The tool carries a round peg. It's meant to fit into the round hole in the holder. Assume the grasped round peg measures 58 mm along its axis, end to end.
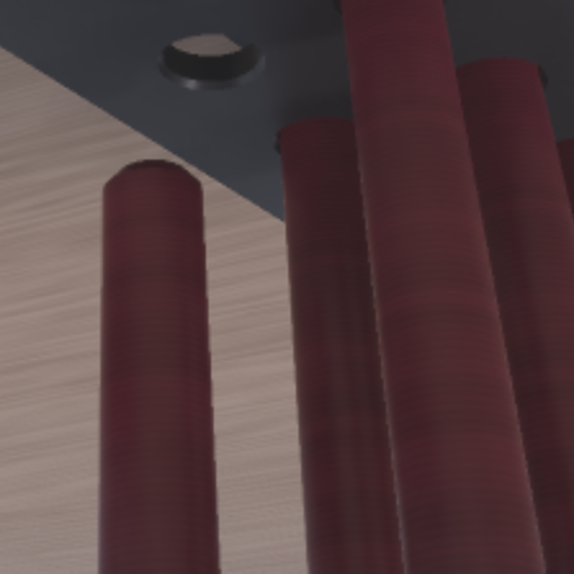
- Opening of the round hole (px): (211,63)
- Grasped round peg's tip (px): (152,175)
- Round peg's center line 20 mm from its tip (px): (157,492)
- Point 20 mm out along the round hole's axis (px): (217,335)
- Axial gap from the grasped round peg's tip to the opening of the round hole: 9 mm
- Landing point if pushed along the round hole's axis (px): (154,64)
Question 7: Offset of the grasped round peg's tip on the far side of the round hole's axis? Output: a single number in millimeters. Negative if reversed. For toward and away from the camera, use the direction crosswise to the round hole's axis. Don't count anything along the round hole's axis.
0
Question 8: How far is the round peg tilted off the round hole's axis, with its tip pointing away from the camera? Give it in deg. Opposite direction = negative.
-0.1
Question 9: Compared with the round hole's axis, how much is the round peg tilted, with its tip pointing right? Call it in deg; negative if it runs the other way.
-1.9
